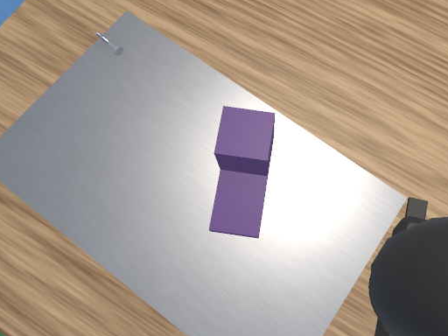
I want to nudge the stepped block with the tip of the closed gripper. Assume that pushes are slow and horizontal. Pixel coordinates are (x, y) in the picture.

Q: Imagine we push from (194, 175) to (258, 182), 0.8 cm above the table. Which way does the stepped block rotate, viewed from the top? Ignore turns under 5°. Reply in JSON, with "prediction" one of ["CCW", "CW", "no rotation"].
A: {"prediction": "CCW"}
